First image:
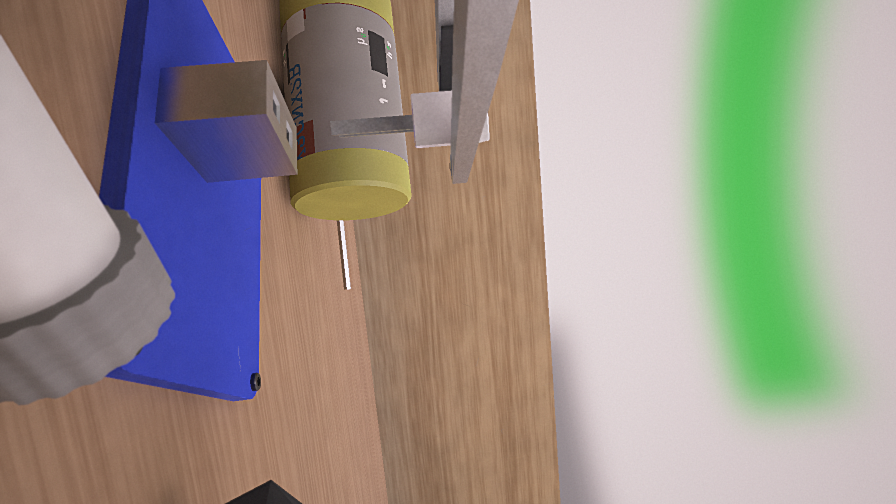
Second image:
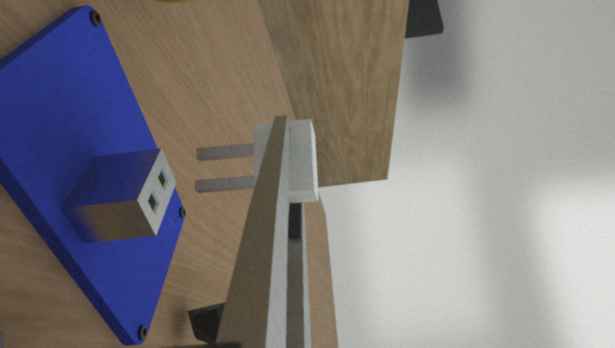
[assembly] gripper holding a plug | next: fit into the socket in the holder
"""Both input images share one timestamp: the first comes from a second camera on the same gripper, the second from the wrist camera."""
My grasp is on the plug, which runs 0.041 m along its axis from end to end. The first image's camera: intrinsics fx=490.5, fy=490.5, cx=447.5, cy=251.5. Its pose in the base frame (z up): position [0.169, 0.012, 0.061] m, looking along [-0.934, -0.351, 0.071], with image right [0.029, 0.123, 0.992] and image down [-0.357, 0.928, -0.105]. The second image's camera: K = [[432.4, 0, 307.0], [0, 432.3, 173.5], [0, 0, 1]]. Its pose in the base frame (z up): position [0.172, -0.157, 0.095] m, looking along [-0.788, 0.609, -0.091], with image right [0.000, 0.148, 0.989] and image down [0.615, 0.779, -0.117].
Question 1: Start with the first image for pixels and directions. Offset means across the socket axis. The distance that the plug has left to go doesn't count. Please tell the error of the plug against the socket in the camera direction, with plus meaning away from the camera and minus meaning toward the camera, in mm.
+6.4 mm
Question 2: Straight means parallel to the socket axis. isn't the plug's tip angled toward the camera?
no
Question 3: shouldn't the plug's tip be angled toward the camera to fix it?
yes
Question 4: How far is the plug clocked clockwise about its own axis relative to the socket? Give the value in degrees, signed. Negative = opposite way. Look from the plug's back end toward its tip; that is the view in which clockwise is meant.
-32
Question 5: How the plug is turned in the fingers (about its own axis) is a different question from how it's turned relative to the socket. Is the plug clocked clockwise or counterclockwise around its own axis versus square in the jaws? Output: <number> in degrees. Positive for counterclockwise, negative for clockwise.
32
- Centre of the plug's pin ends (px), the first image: [335, 129]
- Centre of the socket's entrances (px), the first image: [283, 121]
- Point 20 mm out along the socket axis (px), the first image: [359, 115]
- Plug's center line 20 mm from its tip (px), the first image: [407, 124]
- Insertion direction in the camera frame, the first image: [-0.99, 0.10, -0.07]
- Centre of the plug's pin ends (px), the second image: [197, 170]
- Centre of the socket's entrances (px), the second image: [158, 190]
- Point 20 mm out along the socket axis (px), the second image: [215, 183]
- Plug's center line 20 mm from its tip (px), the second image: [253, 165]
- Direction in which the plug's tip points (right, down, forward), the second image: [-0.99, 0.08, 0.10]
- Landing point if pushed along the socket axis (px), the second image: [163, 174]
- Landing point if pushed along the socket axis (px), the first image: [290, 133]
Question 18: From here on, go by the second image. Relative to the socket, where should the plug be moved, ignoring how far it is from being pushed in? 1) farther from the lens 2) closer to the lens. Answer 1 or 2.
2
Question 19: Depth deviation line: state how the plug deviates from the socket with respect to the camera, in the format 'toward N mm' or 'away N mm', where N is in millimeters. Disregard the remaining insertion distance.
away 5.1 mm
